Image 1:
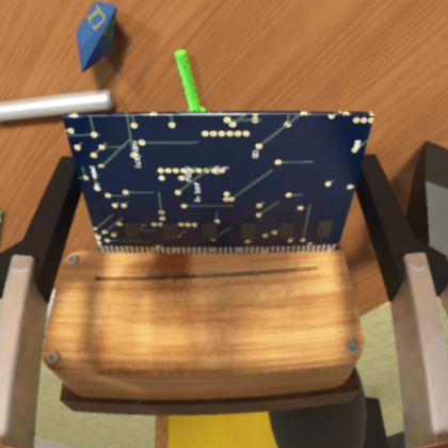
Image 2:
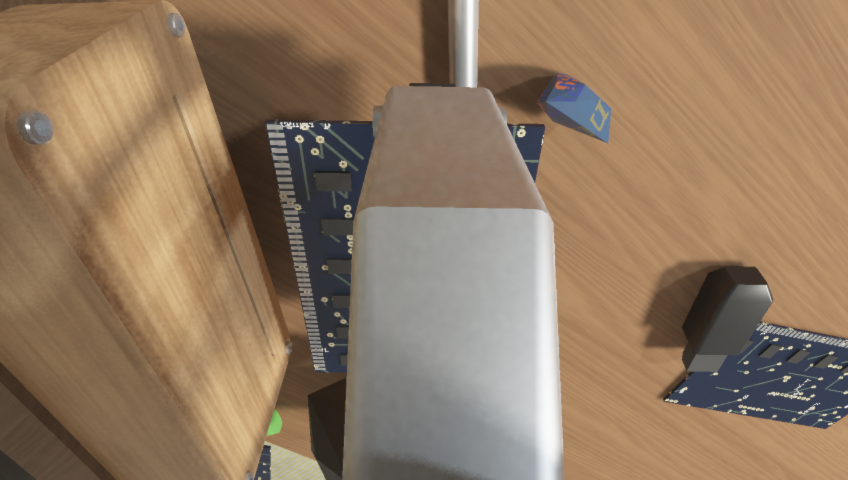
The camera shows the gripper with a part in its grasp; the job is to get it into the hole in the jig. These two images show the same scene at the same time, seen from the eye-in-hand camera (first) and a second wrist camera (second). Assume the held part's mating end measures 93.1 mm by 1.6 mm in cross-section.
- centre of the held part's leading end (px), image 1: [218, 252]
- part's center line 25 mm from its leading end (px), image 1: [218, 207]
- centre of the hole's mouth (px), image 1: [205, 274]
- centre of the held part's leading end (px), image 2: [295, 271]
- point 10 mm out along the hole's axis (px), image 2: [271, 254]
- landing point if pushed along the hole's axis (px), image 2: [243, 271]
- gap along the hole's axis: 15.4 mm
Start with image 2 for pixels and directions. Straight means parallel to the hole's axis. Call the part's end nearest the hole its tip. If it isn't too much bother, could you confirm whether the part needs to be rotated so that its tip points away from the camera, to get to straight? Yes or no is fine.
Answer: Yes
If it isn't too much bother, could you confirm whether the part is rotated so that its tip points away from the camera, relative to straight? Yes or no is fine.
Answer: No
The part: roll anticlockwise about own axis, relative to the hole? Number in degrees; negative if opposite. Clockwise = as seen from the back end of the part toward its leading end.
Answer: -1
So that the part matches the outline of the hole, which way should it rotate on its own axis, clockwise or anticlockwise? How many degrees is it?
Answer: 1 degree anticlockwise
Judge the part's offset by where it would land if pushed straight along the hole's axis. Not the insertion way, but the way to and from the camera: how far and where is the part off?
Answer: 4.5 mm too far from the camera
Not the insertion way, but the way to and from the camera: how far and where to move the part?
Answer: 4.5 mm closer to the camera
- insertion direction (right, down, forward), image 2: [-1.00, 0.01, 0.05]
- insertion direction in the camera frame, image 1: [0.06, 0.76, 0.65]
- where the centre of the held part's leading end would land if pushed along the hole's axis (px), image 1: [221, 273]
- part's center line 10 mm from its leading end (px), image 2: [330, 271]
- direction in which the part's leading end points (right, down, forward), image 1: [0.01, 0.78, 0.62]
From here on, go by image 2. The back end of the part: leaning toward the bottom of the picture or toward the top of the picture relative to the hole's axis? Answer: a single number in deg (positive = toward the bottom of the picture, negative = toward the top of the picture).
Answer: 1
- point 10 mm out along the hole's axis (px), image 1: [203, 261]
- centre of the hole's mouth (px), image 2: [236, 254]
